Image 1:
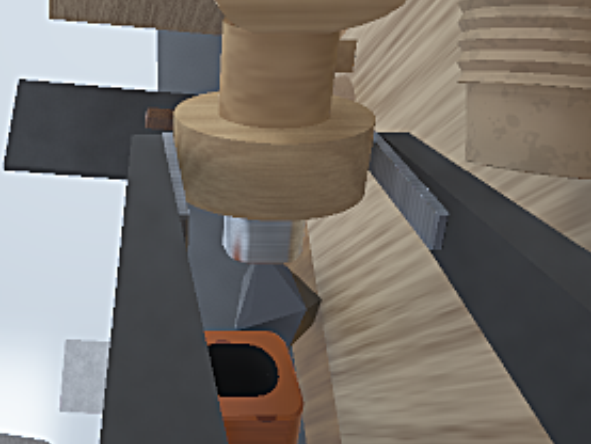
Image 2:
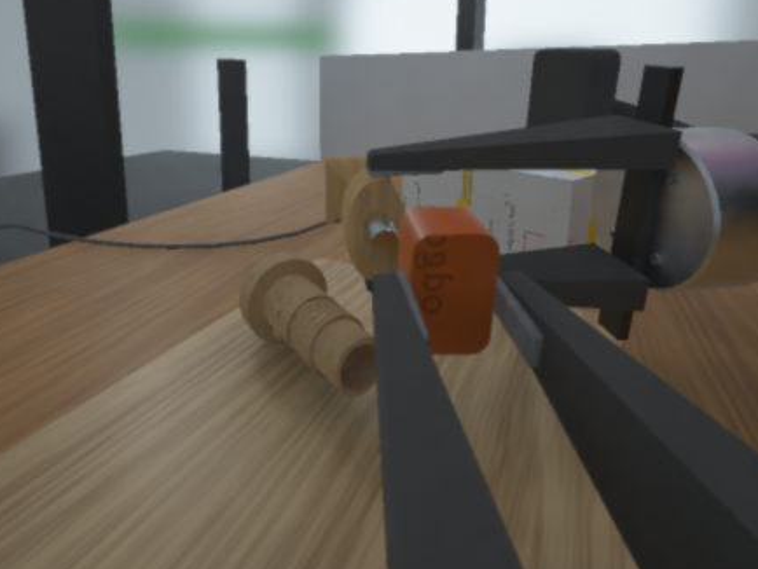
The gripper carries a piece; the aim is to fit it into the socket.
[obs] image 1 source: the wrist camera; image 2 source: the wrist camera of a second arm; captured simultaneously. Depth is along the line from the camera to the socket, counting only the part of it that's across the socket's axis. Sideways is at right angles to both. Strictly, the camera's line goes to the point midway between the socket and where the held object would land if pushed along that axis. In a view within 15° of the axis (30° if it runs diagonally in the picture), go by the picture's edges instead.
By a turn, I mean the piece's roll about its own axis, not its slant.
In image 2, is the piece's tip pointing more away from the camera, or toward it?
Toward
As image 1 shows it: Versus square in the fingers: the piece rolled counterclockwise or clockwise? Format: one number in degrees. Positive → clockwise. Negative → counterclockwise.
0.0
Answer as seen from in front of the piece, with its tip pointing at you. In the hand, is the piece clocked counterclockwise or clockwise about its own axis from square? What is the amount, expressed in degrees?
0.0 degrees
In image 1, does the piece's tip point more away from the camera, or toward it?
Away
